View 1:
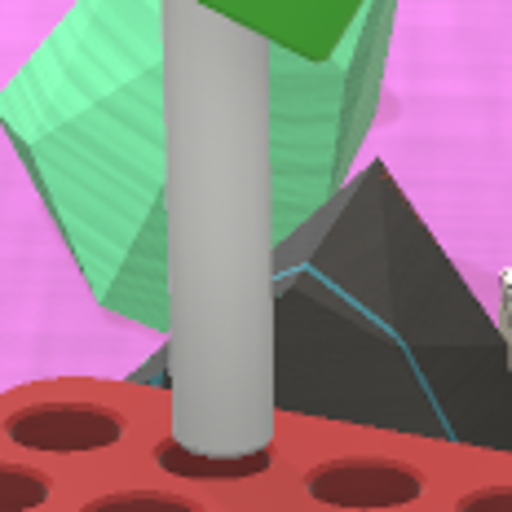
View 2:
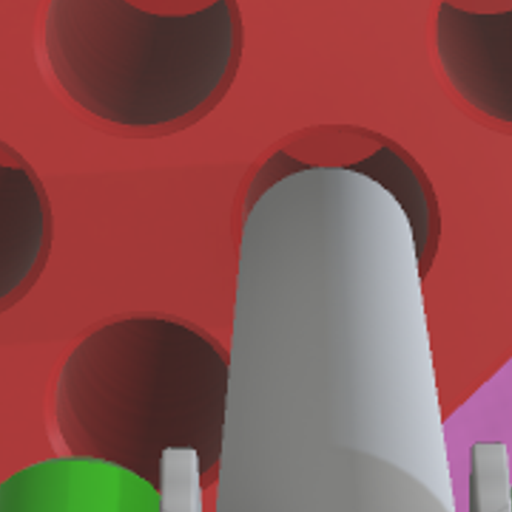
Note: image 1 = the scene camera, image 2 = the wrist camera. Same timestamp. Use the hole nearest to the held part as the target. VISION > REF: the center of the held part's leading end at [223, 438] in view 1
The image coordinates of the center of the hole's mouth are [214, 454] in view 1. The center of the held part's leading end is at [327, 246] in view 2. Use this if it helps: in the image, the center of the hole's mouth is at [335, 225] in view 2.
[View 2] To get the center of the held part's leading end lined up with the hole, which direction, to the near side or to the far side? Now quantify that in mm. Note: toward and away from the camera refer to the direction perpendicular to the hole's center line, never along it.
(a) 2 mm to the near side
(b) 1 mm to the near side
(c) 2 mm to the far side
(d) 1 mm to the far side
b
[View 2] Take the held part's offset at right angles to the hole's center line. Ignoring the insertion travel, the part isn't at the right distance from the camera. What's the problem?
It's too far from the camera.
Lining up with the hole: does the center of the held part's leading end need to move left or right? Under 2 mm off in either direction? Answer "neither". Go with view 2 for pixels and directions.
neither
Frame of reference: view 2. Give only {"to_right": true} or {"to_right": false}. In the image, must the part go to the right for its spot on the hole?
{"to_right": true}
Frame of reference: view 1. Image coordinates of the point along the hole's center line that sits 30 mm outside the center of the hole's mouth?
[210, 238]
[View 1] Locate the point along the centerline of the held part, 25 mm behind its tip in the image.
[220, 258]
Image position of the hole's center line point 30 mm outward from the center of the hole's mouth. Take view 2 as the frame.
[340, 355]
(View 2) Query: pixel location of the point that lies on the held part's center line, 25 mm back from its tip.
[330, 356]
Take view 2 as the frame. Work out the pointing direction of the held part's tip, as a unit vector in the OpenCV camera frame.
[0.06, -0.17, 0.98]
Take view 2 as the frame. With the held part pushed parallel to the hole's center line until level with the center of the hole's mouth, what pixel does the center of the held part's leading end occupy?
[326, 238]
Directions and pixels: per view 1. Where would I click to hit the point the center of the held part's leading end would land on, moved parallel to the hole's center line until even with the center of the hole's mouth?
[224, 455]
